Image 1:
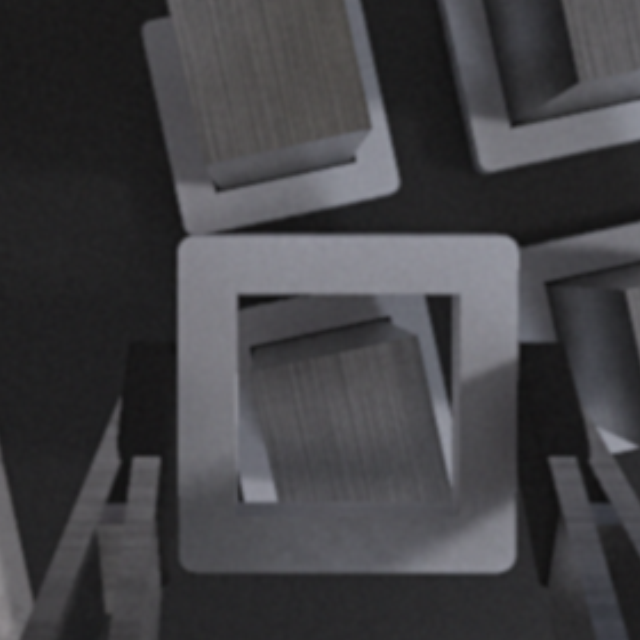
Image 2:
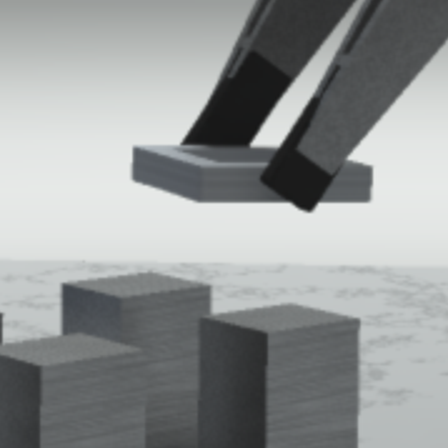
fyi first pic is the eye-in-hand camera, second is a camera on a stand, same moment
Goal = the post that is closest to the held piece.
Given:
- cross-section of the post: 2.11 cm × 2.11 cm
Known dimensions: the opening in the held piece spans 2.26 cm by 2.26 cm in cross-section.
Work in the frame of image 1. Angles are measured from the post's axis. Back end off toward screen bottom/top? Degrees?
Toward screen bottom, 3°
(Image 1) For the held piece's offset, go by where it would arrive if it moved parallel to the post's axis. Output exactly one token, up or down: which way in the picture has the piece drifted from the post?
up
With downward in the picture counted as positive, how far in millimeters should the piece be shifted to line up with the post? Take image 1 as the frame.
+7.3 mm
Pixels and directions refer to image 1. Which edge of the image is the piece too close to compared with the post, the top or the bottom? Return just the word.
top
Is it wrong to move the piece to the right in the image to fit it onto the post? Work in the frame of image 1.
No
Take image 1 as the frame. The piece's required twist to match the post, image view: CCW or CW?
CCW
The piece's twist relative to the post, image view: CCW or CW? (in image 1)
CW
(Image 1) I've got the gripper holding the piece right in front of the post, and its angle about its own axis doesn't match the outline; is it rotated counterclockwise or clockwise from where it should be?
It's rotated 12° clockwise from where it should be.
